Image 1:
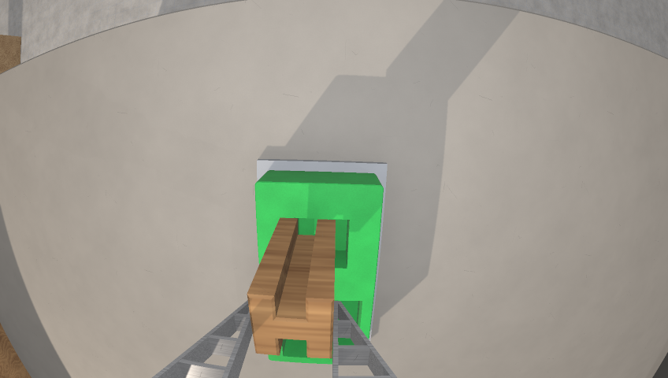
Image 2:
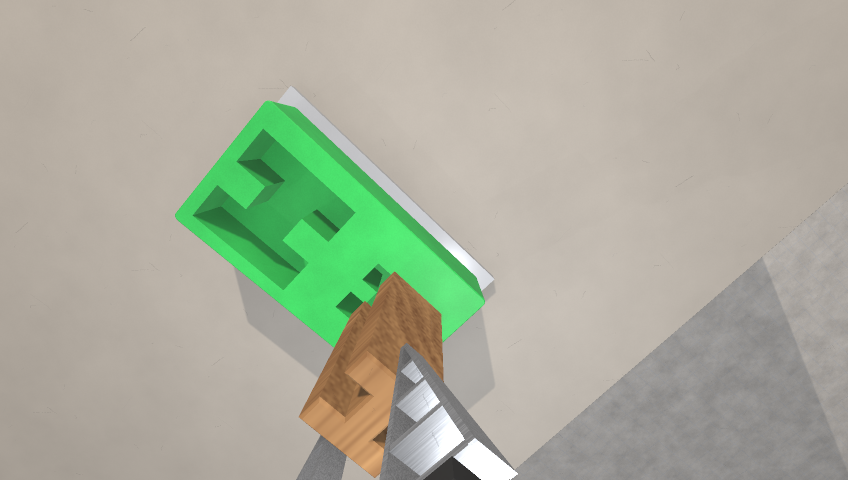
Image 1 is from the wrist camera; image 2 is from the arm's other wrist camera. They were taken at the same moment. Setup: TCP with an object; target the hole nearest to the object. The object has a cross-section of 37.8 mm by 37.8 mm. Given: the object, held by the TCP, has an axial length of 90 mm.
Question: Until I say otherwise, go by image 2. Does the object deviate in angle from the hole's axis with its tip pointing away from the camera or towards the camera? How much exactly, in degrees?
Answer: Away, 1 degree
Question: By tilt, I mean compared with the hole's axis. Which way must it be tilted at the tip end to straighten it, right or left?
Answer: left
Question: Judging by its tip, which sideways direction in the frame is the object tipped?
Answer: Right
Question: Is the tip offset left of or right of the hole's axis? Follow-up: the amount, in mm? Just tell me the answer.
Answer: Right, 10.4 mm
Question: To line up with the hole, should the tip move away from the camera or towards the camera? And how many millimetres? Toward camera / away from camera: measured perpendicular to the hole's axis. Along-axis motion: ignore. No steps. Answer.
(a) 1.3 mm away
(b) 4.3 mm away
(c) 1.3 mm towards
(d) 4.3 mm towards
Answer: b
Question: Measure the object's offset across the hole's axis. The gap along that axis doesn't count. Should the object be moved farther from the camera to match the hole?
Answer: Yes
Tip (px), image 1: (307, 243)
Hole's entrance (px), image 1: (321, 244)
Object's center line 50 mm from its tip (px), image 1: (300, 282)
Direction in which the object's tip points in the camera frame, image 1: [0.01, -0.29, 0.96]
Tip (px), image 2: (396, 313)
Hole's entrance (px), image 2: (380, 306)
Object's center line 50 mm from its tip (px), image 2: (385, 358)
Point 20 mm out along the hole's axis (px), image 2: (376, 321)
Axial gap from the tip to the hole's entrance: 13.5 mm
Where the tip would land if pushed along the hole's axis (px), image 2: (398, 303)
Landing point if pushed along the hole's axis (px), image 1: (309, 235)
